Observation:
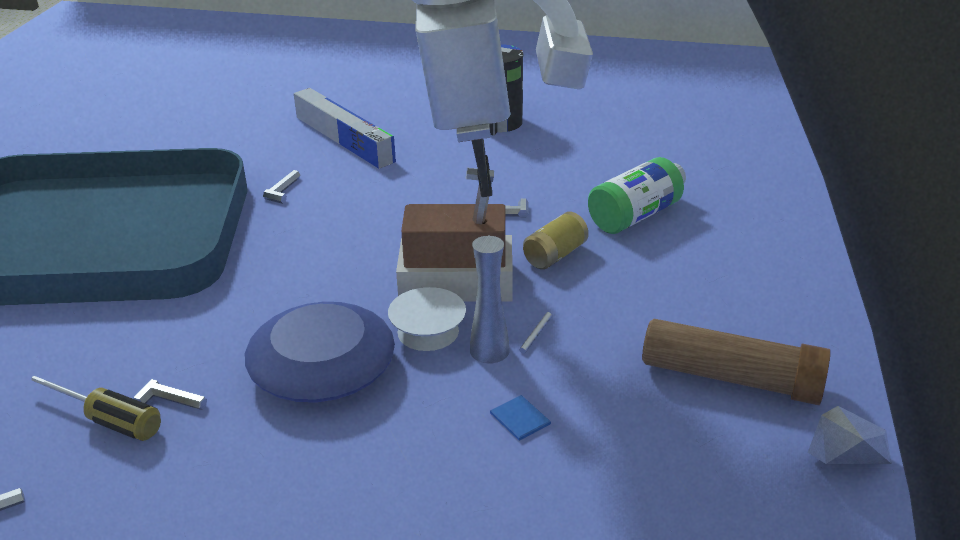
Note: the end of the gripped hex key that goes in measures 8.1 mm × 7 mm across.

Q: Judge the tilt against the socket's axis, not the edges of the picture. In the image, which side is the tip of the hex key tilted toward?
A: Left

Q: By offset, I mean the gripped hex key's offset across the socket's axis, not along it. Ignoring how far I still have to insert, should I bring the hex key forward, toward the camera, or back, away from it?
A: I should bring it back.

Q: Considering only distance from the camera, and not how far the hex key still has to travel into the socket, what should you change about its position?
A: Move it farther from the camera

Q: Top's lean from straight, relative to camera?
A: 6° toward the camera.

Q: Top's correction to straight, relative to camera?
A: 6° away from the camera.

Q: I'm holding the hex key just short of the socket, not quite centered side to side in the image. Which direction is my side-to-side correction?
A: Rightward.

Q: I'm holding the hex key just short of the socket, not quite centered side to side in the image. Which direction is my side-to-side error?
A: Leftward.
